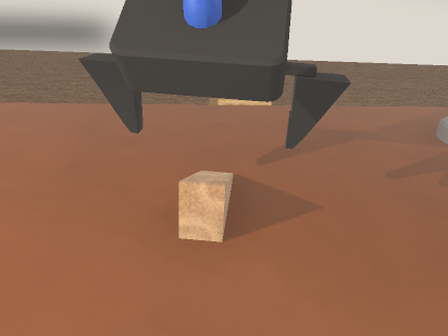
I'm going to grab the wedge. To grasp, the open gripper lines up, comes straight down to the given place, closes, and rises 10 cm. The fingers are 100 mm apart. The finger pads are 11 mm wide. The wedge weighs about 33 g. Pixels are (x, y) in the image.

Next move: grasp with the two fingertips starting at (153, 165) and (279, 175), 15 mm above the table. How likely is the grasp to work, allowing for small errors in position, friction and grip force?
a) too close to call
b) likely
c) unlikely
a
